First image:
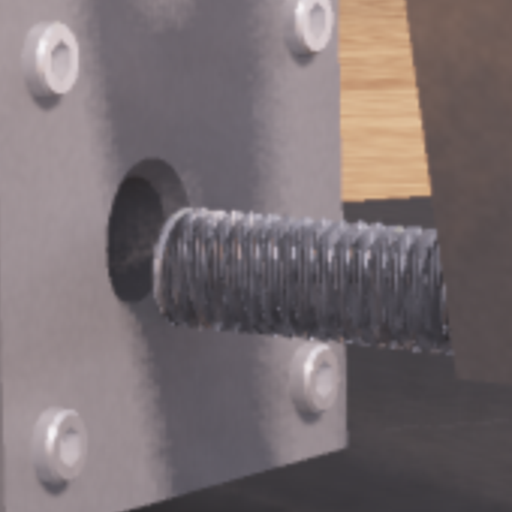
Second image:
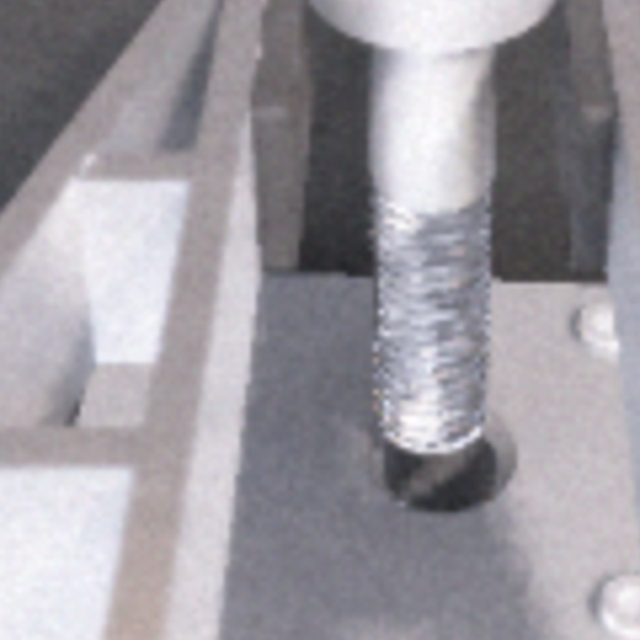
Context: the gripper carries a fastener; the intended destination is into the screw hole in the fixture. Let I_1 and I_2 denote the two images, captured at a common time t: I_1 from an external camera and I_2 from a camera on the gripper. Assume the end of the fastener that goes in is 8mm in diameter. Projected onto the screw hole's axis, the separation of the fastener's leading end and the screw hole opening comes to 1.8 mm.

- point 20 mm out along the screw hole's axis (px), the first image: [422, 255]
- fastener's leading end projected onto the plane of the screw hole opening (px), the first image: [155, 265]
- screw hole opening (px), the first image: [149, 240]
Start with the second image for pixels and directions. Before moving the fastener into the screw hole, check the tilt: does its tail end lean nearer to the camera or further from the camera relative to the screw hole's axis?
further
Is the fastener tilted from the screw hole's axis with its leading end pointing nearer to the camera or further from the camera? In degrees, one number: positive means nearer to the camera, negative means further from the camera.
2
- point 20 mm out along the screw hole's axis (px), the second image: [450, 232]
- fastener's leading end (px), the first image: [179, 266]
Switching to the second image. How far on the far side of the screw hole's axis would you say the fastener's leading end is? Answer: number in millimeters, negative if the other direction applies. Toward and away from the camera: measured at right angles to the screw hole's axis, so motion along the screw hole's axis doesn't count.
1.7
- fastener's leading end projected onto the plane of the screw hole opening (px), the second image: [431, 433]
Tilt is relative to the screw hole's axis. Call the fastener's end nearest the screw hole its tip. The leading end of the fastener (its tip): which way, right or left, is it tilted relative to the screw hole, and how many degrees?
Right, 2°
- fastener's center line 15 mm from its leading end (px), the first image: [386, 286]
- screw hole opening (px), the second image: [439, 451]
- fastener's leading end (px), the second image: [431, 414]
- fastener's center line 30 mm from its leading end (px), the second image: [432, 55]
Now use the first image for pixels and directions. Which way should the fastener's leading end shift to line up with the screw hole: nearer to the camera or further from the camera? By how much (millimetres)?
nearer, 0.9 mm
